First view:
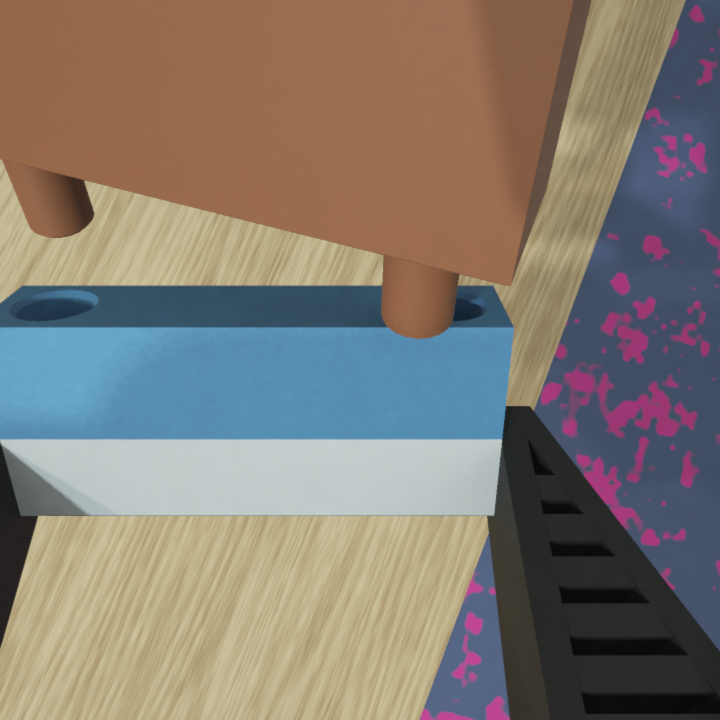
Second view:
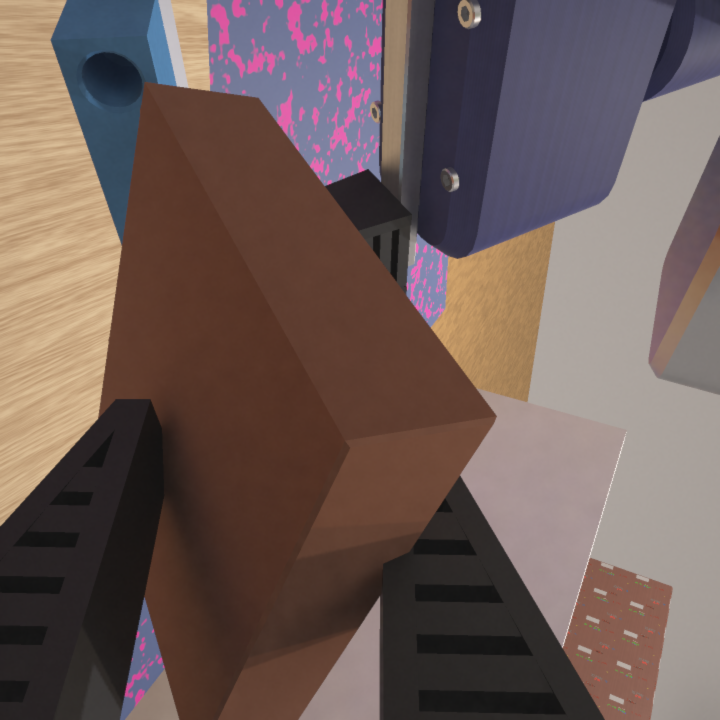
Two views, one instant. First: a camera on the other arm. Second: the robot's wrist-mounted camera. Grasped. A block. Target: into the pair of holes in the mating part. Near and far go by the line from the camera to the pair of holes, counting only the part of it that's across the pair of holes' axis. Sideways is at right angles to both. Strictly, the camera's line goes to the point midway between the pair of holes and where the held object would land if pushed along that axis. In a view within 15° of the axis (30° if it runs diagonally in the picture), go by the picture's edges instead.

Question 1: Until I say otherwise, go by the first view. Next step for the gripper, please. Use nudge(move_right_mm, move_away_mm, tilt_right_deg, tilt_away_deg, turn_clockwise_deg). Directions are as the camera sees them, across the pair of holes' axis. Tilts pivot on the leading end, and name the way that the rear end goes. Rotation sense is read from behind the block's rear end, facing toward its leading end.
nudge(2.1, -1.2, 3, 20, -21)
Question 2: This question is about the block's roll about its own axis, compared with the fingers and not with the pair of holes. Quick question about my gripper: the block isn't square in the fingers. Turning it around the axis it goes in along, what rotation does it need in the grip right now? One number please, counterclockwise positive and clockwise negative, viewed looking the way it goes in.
21.1°
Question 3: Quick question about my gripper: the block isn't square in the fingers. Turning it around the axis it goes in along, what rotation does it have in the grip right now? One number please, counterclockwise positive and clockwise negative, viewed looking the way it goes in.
-21.1°
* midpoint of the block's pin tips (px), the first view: [227, 266]
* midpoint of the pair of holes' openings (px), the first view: [250, 304]
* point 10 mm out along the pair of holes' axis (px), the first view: [243, 214]
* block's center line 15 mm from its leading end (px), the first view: [206, 138]
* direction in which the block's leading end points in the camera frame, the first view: [-0.01, 0.69, 0.73]
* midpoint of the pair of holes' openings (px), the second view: [148, 208]
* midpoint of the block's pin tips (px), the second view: [144, 236]
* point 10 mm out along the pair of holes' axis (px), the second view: [141, 250]
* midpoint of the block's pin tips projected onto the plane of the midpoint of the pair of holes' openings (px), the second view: [147, 220]
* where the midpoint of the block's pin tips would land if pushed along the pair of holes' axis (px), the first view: [230, 302]
